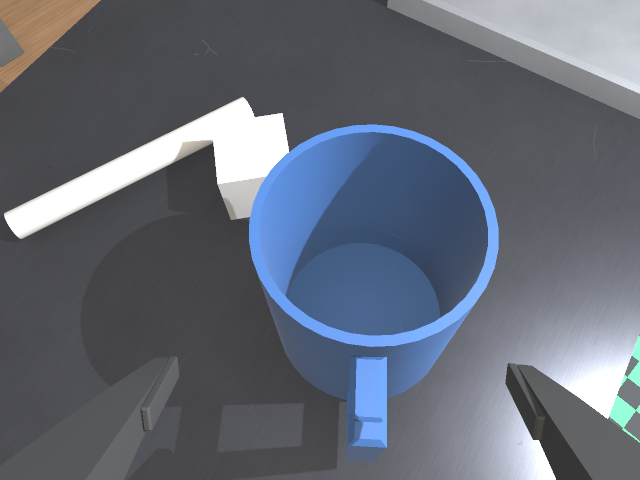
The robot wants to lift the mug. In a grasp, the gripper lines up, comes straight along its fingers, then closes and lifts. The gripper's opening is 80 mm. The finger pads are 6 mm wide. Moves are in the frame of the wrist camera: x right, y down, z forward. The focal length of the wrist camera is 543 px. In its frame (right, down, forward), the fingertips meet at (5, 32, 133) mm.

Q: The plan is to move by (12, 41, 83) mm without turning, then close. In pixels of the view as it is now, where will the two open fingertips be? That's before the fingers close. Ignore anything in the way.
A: (262, 419) and (464, 424)

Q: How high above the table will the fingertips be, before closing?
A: 37 mm

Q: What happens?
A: It's held firmly, and lifts cleanly.
